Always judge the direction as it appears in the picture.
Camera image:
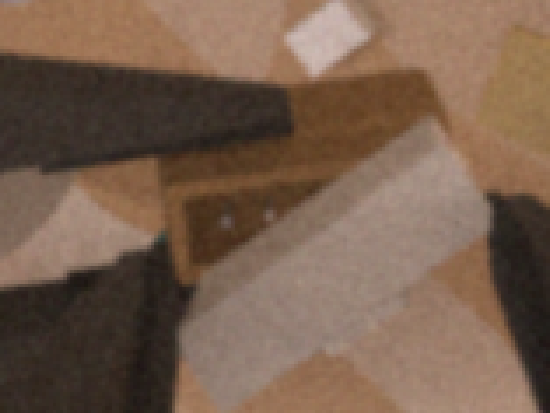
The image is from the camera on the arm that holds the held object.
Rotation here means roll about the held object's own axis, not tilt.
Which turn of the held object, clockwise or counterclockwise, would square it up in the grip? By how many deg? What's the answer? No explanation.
clockwise, 28 deg
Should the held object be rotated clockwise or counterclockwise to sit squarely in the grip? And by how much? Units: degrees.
clockwise, 28 deg
